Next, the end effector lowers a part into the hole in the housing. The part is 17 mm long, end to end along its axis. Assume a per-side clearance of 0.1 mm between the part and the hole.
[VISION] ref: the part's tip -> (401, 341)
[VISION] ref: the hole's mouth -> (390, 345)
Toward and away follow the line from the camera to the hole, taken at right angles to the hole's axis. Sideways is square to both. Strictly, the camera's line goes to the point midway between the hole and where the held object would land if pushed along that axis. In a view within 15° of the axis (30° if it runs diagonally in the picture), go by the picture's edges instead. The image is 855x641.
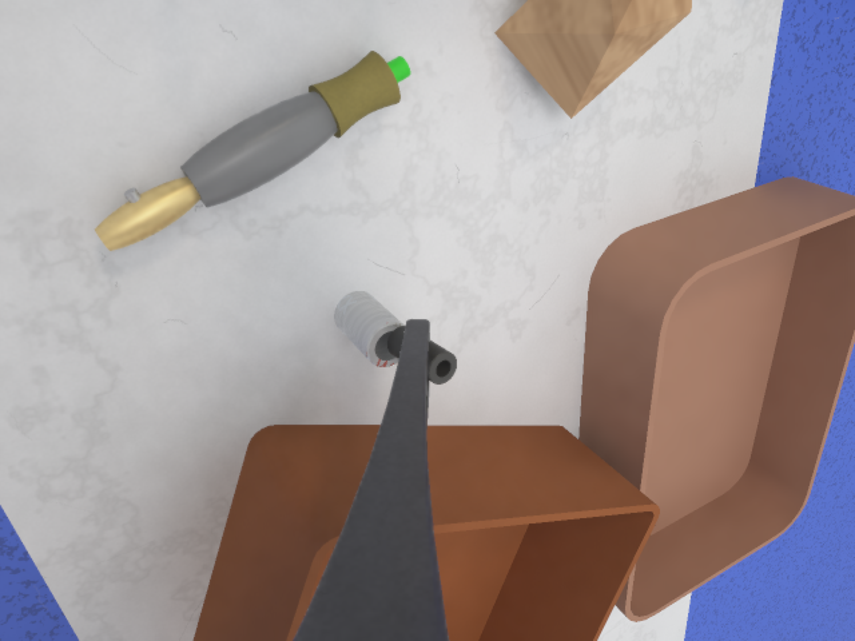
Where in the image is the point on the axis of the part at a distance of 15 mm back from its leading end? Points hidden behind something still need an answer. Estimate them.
(437, 364)

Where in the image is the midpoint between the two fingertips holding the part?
(418, 351)

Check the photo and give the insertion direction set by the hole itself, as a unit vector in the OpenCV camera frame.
[-0.50, -0.42, 0.76]

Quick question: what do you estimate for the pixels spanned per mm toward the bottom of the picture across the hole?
4.3

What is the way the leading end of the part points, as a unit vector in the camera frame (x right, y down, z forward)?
[-0.56, -0.32, 0.76]

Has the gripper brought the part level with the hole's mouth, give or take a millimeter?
Yes

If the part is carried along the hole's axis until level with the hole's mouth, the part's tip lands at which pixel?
(400, 340)

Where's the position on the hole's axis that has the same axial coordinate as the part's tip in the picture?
(391, 346)

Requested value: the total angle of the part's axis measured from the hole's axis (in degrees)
6.7 deg
